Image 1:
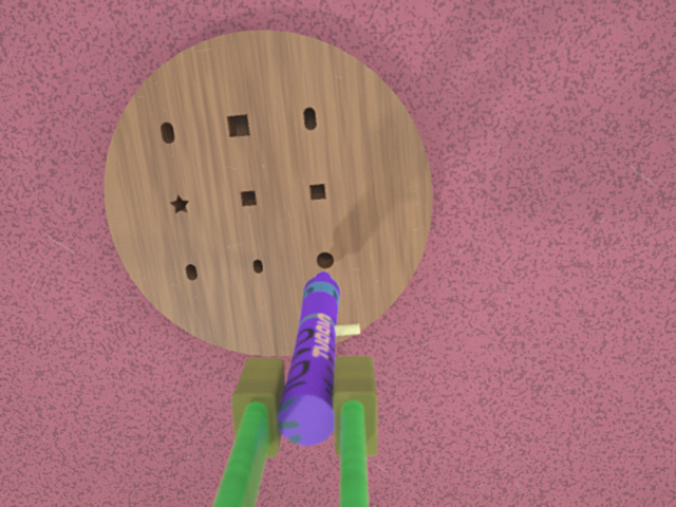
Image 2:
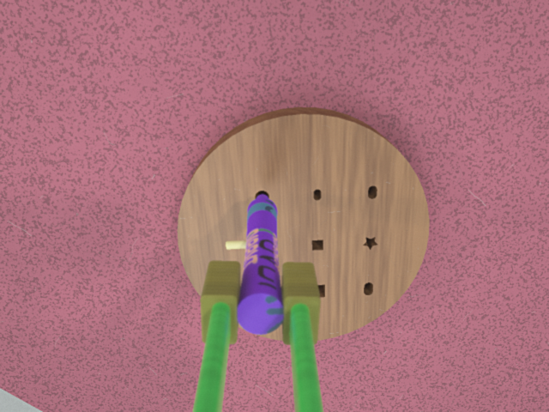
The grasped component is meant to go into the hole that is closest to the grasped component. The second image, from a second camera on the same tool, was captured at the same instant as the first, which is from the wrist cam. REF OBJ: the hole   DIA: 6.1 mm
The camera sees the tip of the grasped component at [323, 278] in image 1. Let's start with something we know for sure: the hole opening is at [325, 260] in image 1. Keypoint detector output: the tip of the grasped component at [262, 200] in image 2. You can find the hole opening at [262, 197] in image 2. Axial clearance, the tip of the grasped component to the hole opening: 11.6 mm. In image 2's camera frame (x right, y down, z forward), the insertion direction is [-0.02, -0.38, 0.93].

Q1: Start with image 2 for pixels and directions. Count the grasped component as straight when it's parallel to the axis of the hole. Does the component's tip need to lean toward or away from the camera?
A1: It needs to lean toward the camera.
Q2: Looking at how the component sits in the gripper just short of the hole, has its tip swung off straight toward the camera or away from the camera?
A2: Its tip has swung 2° away from the camera.
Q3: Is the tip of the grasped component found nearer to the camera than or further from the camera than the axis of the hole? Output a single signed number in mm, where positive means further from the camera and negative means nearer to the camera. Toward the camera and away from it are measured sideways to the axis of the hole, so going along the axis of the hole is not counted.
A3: -3.1
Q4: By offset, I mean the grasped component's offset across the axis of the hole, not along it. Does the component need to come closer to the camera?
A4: No.
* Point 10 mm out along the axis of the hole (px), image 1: [323, 268]
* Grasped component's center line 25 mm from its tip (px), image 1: [319, 307]
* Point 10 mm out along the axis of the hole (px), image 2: [261, 206]
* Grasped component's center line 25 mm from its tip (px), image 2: [262, 224]
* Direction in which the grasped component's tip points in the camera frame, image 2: [-0.02, -0.34, 0.94]
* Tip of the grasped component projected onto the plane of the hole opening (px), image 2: [262, 190]
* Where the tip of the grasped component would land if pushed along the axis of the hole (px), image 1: [324, 268]
